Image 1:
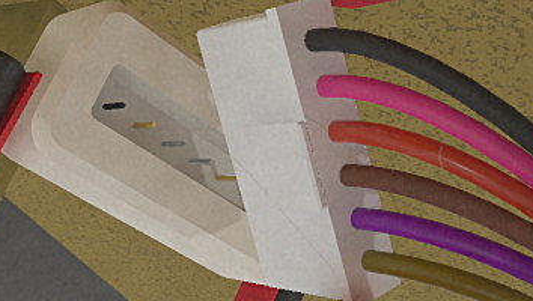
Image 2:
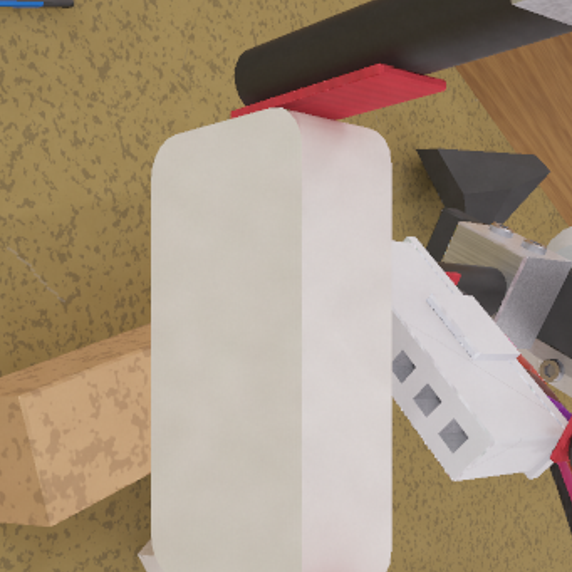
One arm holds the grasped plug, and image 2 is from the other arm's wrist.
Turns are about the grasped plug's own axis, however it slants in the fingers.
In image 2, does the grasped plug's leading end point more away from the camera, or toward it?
toward
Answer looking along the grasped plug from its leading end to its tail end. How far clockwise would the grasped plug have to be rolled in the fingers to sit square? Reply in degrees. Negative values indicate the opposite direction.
-18
